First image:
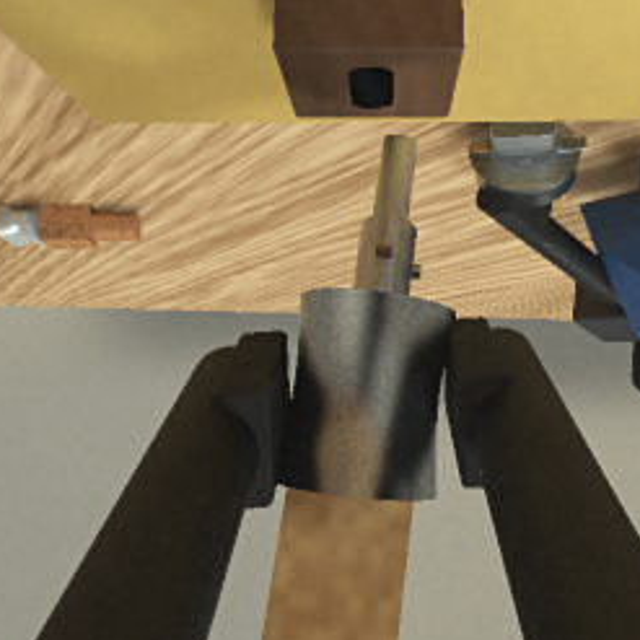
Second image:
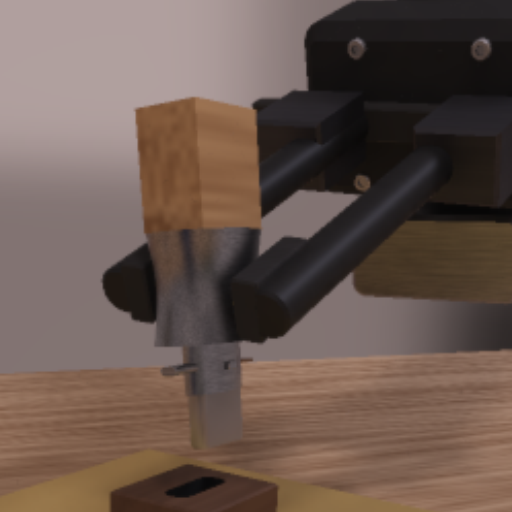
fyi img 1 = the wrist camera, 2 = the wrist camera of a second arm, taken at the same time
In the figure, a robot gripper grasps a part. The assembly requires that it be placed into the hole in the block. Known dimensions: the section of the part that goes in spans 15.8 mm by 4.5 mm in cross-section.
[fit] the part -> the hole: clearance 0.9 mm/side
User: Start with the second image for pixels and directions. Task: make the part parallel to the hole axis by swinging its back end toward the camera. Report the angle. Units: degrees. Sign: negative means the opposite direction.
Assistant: 6
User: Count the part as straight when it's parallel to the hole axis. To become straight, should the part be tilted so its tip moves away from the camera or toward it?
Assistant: It should be tilted so its tip moves away from the camera.
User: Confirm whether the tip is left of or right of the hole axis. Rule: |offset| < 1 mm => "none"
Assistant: right
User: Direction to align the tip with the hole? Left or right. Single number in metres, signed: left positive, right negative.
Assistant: 0.004
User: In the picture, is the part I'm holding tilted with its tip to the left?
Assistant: No
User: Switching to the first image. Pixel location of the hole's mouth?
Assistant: (371, 89)
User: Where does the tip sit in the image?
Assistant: (400, 152)
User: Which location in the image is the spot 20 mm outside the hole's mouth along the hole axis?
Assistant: (371, 227)
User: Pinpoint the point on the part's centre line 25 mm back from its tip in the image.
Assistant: (374, 337)
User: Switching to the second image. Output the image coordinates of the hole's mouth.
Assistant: (195, 486)
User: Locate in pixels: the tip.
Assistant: (217, 443)
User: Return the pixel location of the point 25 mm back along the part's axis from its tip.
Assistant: (210, 321)
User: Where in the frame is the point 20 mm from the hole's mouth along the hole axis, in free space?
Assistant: (198, 394)
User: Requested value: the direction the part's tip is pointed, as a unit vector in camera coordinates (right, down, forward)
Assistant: [0.07, 0.97, 0.22]
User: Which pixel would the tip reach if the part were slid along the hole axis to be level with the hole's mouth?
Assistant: (215, 488)
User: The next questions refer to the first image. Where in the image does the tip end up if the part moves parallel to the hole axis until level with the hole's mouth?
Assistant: (399, 84)
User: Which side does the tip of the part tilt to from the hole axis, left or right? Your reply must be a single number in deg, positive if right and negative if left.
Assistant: 8
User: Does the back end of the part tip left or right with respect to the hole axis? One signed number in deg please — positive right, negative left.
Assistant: -8
